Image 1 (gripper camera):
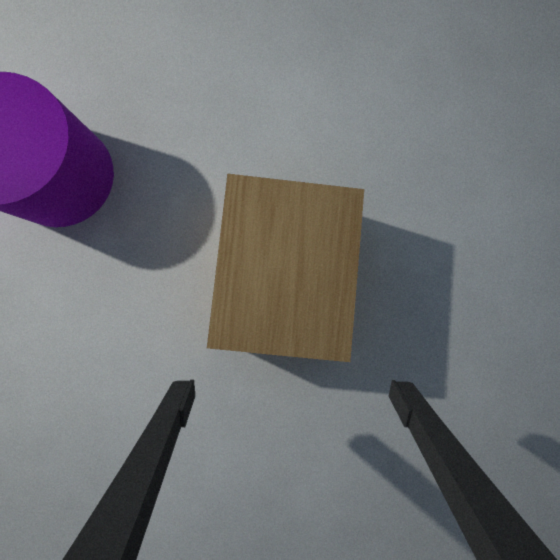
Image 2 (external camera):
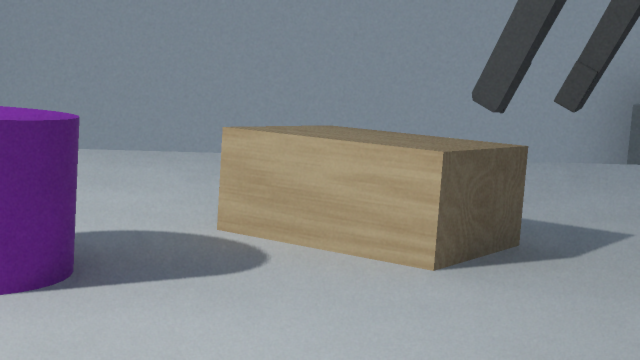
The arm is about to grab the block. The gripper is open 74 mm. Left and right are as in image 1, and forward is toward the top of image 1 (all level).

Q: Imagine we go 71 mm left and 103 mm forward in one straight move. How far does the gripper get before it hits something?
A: All the way
